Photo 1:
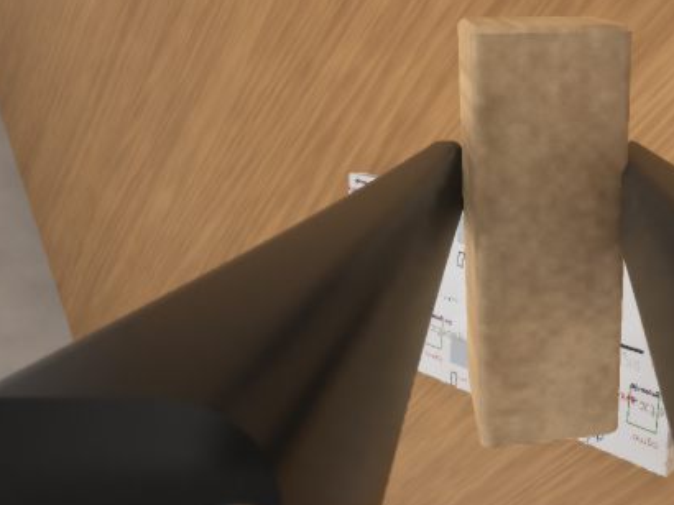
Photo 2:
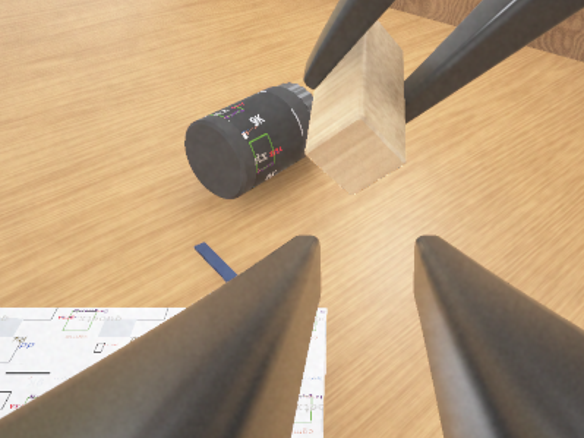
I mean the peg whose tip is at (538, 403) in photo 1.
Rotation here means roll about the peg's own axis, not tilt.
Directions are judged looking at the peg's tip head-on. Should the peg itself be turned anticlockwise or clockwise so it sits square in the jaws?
Anticlockwise

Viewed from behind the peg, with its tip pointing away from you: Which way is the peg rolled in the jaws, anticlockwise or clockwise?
Anticlockwise
